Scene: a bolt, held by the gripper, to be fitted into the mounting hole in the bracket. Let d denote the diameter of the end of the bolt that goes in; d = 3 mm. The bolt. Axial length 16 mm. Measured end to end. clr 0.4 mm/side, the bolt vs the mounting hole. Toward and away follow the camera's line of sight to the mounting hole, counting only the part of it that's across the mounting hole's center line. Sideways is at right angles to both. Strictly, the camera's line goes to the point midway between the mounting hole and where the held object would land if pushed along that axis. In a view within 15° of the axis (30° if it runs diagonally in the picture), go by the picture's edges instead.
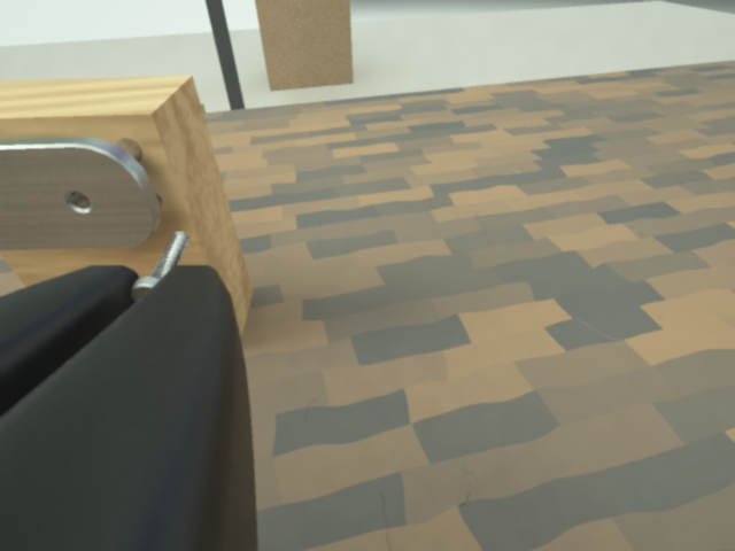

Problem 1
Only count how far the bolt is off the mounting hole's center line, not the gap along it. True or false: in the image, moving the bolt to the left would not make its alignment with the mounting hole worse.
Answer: True
